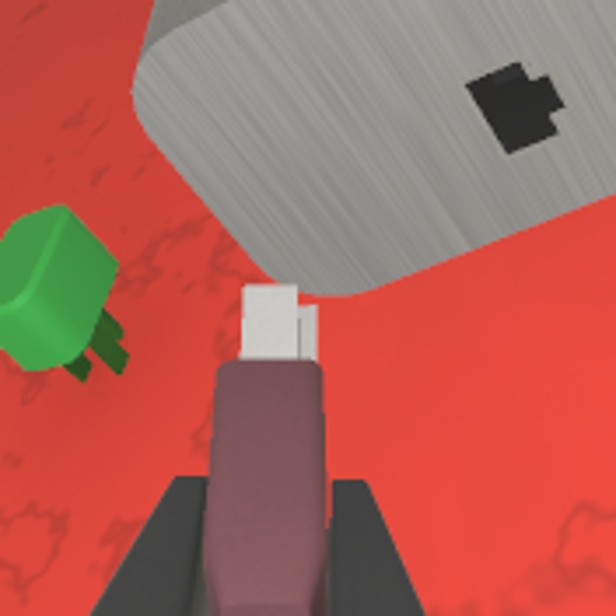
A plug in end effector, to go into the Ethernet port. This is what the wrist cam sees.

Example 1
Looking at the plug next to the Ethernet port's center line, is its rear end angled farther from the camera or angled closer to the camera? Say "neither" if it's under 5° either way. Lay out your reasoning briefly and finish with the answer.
If it were straight, the plug would be seen about 46° from end-on
It's seen about 39° from end-on
Its rear end leans 46 - 39 = 7° closer to the camera, so its tip points farther from the camera
=> Closer
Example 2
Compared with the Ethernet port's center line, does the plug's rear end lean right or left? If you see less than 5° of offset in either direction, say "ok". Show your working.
Tip at (272, 320)
30 mm back along its center line: (269, 495)
If it were straight, that would be at (257, 517)
The difference has a component of 14.7 px right
At about 9.18 px/mm, that's 14.7 / 9.18 = 1.6 mm
Its rear end leans asin(1.6 / 30) = 3° that way, so its tip points left
=> ok
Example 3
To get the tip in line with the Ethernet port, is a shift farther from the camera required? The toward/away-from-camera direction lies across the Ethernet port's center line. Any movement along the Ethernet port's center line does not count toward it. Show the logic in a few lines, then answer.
Tip at (272, 320), Ethernet port at (512, 109)
Gap along the axis ≈ 11.5 mm
Pushed straight in, it lands at (277, 258)
Its miss has a component of 144.0 px farther from the camera
Scale that way ≈ 6.12 px/mm
Offset = 144.0 / 6.12 = 23.5 mm
=> No
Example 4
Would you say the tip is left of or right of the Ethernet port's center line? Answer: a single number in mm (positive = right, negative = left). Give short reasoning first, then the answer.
Tip at (272, 320), Ethernet port at (512, 109)
Gap along the axis ≈ 11.5 mm
Pushed straight in, it lands at (277, 258)
Its miss has a component of 239.7 px left
Scale that way ≈ 7.95 px/mm
Offset = 239.7 / 7.95 = 30.2 mm
=> -30.2
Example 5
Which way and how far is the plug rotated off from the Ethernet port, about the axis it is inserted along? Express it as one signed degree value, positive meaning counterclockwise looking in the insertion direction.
-30°
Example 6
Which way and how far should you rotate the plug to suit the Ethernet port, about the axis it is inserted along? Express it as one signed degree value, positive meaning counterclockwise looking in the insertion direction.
+30°
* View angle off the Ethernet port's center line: 36°
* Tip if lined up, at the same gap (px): (522, 169)
